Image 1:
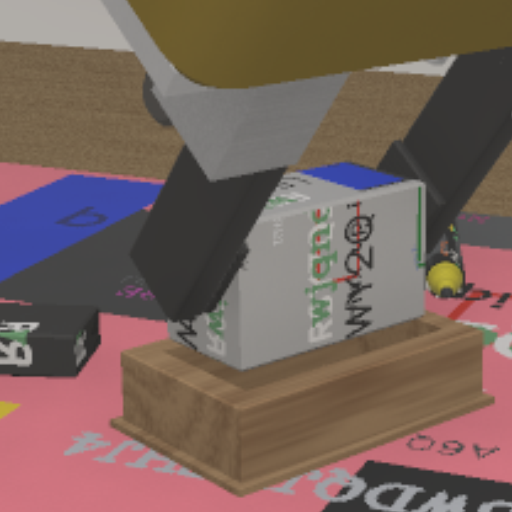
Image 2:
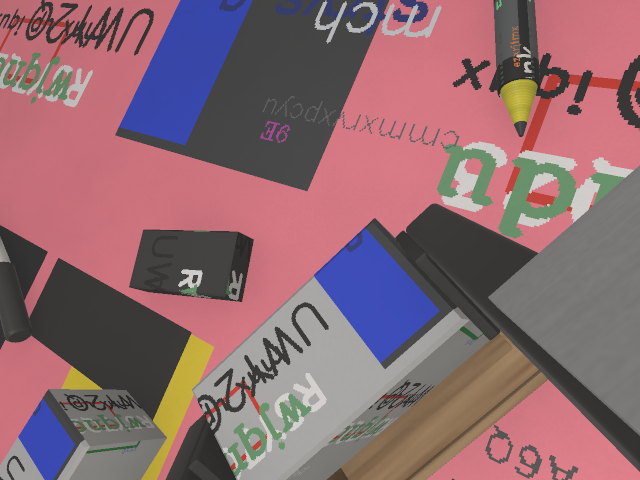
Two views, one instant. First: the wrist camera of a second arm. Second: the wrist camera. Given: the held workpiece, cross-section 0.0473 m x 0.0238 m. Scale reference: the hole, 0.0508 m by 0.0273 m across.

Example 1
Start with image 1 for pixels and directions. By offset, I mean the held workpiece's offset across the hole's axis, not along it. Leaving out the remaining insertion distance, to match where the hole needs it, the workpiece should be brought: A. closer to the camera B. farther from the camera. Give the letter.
A

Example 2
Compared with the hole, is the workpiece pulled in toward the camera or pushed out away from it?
Pushed out

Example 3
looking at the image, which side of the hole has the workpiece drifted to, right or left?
left

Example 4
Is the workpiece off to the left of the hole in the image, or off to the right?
It's off to the left.

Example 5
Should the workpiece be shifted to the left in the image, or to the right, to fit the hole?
It should be shifted to the right.
